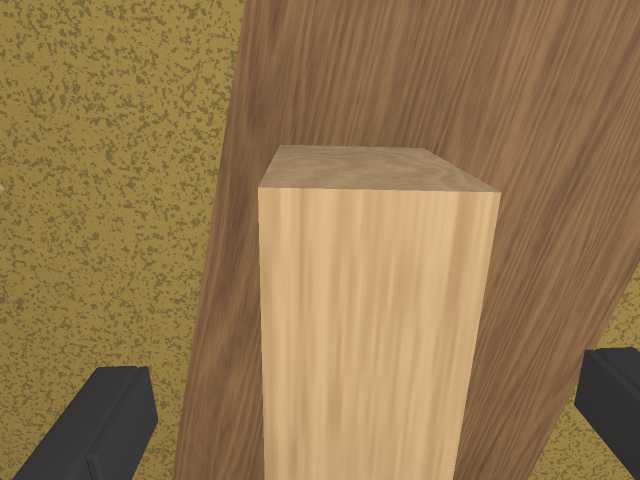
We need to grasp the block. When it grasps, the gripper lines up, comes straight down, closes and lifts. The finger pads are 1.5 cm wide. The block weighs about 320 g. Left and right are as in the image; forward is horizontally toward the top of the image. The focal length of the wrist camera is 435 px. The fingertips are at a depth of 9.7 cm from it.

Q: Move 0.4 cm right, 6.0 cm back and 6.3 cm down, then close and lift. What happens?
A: It's held firmly, and lifts cleanly.
